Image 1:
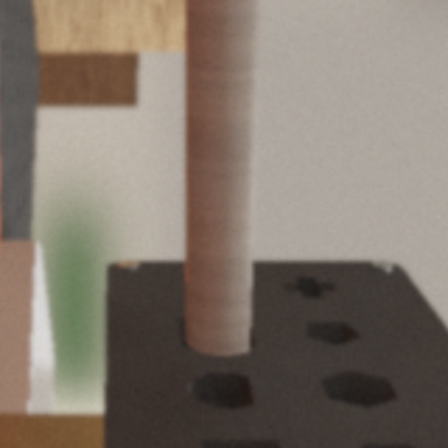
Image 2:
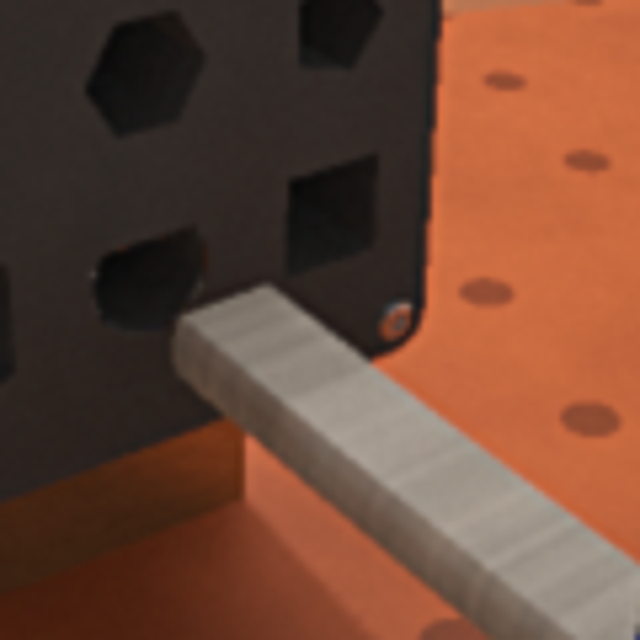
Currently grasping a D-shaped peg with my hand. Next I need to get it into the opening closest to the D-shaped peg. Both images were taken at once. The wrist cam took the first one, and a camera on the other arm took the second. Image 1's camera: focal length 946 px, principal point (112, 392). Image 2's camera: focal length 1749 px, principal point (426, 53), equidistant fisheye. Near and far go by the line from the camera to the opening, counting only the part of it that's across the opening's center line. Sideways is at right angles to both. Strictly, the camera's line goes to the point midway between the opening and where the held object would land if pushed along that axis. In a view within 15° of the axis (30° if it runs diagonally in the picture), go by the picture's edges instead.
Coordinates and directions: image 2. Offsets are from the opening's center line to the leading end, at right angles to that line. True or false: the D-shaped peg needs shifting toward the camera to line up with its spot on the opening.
True
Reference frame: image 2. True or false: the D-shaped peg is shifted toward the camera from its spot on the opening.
False
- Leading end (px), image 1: (223, 337)
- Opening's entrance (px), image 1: (228, 388)
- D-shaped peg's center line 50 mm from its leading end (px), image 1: (229, 36)
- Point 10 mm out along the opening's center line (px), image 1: (231, 338)
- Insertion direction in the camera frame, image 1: [0.00, 0.88, 0.48]
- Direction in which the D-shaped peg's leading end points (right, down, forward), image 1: [0.04, 0.86, 0.51]
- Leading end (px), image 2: (225, 330)
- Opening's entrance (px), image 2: (151, 274)
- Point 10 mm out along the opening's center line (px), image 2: (201, 316)
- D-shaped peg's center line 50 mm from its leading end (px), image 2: (561, 600)
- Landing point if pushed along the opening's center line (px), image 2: (168, 283)
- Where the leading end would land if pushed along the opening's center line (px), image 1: (220, 394)
